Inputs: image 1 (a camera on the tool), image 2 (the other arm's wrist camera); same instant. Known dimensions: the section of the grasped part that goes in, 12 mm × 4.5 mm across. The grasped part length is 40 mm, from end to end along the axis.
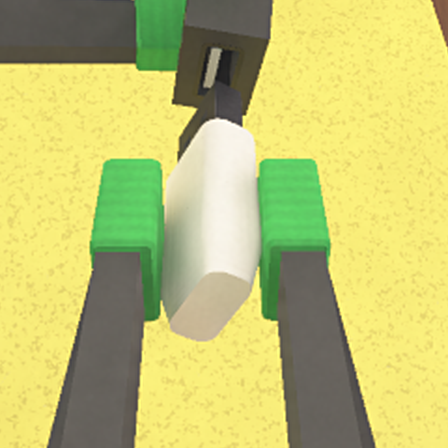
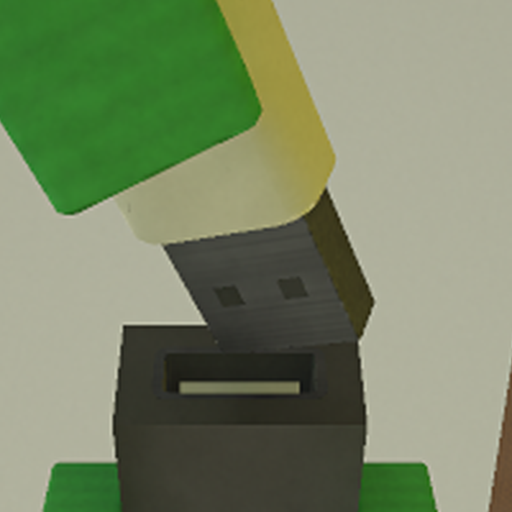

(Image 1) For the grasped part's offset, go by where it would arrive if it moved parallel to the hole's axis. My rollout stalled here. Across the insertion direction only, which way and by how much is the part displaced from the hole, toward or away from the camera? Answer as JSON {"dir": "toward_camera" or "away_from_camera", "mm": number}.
{"dir": "away_from_camera", "mm": 4.5}

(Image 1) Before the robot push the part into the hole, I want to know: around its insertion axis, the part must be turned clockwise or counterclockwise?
Counterclockwise

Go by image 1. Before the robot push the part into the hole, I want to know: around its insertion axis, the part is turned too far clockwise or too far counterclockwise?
Too far clockwise

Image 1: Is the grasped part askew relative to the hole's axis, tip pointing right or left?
Left

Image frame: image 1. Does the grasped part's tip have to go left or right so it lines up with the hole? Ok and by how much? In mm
Right, 0.6 mm

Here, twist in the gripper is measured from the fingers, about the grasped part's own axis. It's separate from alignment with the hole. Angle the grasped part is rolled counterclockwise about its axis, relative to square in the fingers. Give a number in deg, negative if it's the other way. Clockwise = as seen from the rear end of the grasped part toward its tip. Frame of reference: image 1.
-29.0

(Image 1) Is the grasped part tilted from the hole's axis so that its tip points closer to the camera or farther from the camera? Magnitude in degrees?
Farther, 23.5 deg

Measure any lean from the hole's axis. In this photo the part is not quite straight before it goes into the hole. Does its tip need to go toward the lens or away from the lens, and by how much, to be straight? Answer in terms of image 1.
Toward the lens, 23.5°
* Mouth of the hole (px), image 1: (217, 74)
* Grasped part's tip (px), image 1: (209, 115)
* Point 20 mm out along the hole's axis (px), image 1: (204, 190)
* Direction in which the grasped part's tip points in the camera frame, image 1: [-0.02, -0.63, 0.78]
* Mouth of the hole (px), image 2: (239, 372)
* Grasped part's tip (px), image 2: (298, 329)
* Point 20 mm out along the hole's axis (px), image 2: (239, 145)
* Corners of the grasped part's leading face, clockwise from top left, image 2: (240, 318), (377, 302), (361, 342), (222, 356)
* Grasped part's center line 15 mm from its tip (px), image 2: (217, 166)
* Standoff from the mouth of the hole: 4.6 mm
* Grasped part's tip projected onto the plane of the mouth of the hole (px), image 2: (295, 374)
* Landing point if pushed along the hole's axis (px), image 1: (211, 90)
